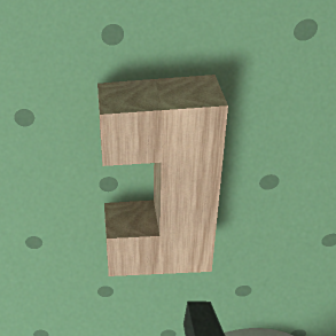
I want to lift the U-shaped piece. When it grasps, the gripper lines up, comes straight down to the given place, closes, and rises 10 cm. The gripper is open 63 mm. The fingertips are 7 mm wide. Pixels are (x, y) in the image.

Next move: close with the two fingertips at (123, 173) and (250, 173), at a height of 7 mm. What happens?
It's held firmly, and lifts cleanly.
